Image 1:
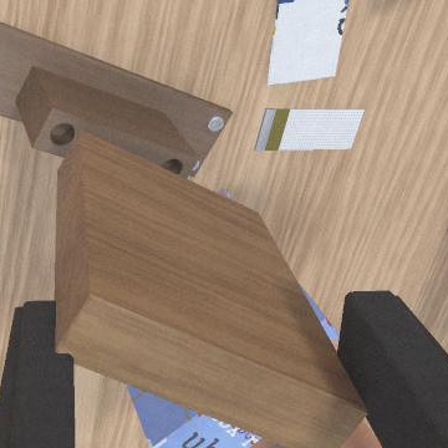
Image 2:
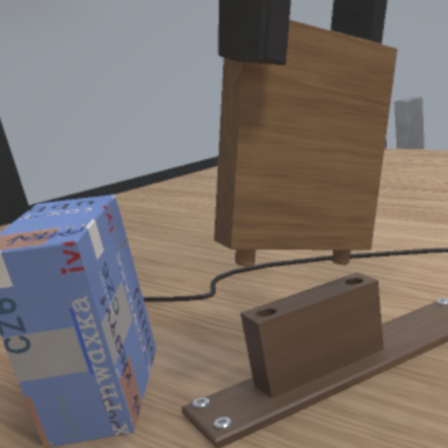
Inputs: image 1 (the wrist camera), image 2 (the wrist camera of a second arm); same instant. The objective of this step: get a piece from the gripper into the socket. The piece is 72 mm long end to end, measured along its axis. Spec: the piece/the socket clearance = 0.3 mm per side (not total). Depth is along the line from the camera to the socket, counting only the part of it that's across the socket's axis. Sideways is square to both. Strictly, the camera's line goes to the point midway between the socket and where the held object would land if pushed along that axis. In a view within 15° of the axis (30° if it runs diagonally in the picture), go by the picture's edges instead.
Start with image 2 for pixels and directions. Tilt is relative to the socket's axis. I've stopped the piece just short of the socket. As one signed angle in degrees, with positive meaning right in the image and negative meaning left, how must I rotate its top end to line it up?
-13°
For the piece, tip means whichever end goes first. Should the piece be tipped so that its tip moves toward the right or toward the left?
Its tip should move toward the right.
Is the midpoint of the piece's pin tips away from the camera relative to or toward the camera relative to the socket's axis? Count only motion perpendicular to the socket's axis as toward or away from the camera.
toward
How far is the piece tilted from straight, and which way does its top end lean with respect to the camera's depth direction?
7 degrees, top end away from the camera
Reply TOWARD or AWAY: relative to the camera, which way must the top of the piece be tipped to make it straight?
TOWARD
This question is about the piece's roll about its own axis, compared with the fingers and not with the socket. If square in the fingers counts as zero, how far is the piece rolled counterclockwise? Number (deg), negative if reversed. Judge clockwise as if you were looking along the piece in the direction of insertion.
-28
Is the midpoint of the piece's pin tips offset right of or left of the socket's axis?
left
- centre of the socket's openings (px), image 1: [119, 153]
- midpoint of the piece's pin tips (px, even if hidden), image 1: [156, 180]
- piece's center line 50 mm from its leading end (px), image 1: [191, 299]
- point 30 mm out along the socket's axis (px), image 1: [156, 216]
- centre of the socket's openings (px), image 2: [311, 295]
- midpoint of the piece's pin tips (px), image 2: [295, 264]
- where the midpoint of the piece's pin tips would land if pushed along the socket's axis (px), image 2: [300, 301]
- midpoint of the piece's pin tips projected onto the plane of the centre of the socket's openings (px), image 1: [139, 153]
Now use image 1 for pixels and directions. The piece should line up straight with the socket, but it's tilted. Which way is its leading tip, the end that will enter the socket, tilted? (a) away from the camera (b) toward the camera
a
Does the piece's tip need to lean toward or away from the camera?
It needs to lean toward the camera.
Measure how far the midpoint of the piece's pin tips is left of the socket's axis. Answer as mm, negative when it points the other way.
-4.7
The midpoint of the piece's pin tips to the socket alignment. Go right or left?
left
